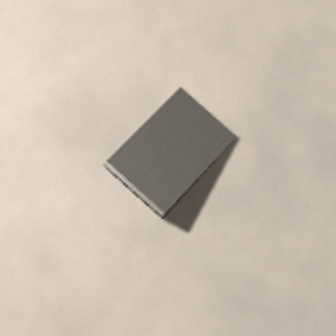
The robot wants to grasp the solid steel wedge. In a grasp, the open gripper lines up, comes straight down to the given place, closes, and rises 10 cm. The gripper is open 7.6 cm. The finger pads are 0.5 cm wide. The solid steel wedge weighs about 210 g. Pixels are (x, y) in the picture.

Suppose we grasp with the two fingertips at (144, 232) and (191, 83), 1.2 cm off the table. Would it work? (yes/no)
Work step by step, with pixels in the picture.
Way in: clear.
The fingers overlap it by 1.1 cm from their tips.
They meet a corner or a slope.
That's too steep for friction to hold.
Answer: no
